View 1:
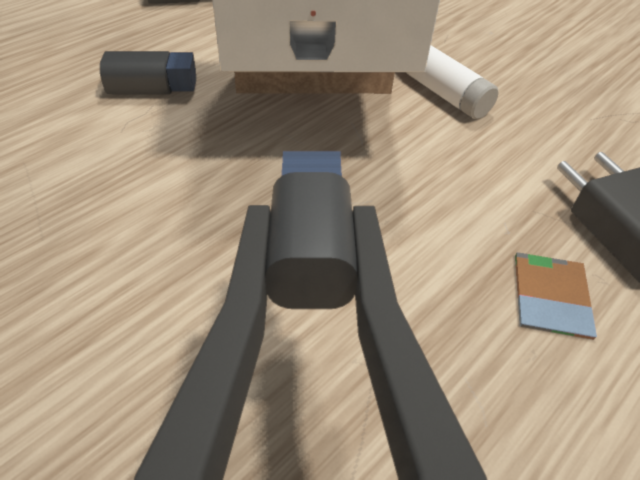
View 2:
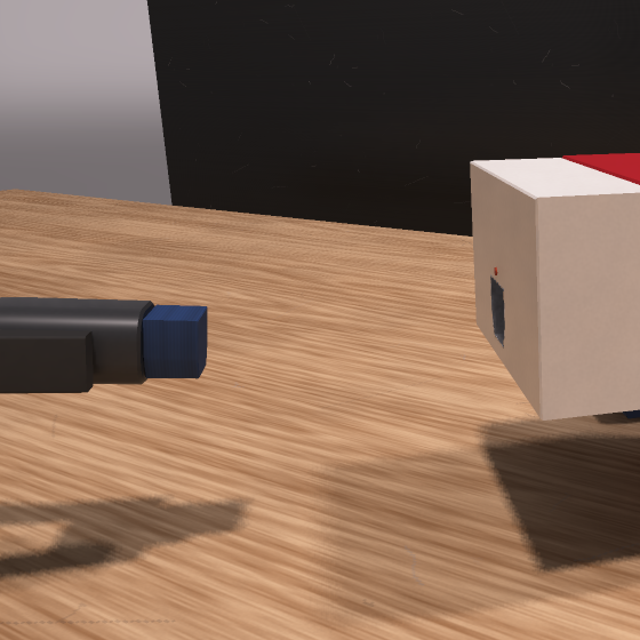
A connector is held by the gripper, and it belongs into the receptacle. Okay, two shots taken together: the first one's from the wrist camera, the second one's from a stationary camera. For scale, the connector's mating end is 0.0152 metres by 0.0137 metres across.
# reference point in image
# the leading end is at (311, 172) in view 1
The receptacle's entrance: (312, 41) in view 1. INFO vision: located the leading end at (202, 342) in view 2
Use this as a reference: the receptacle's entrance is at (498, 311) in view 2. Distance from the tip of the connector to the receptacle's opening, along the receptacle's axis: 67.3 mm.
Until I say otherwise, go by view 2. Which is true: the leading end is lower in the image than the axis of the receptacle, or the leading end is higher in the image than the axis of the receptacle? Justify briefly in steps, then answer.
Leading end at (202, 342), receptacle at (498, 311)
Gap along the axis ≈ 67.3 mm
Pushed straight in, it lands at (496, 318)
Its miss has a component of 6.8 px down in the image
Scale that way ≈ 4.1 px/mm
Offset = 6.8 / 4.1 = 1.7 mm
So: lower
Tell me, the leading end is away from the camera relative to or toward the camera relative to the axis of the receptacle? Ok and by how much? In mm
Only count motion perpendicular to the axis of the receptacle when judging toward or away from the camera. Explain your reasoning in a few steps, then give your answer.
View 2: leading end at (202, 342), receptacle at (498, 311)
View 1: leading end at (311, 172), receptacle at (312, 41)
Let g be the gap along the axis, d the offset away from view 2's camera, and s the offset downward in view 2
s ≈ 1.7 mm
In view 2 it looks 66.8 mm out along the axis: 0.98 g + 0.18 d = 66.8
In view 1 it looks -2.9 mm across the axis (right is positive): -0.99 d + 0.16 s = -2.9
Solving: g = 67.6 mm, d = 3.2 mm
So: 3.2 mm away
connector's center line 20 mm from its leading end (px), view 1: (311, 219)
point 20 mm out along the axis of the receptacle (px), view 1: (314, 71)
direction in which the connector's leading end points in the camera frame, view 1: [0.00, -0.68, 0.73]
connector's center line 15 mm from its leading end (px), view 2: (130, 341)
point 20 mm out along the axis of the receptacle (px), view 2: (414, 318)
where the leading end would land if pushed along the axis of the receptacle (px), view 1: (304, 47)
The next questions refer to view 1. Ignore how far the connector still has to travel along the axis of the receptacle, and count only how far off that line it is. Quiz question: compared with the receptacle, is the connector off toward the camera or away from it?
Away from it
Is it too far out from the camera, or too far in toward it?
Too far out from the camera, 2.2 mm.
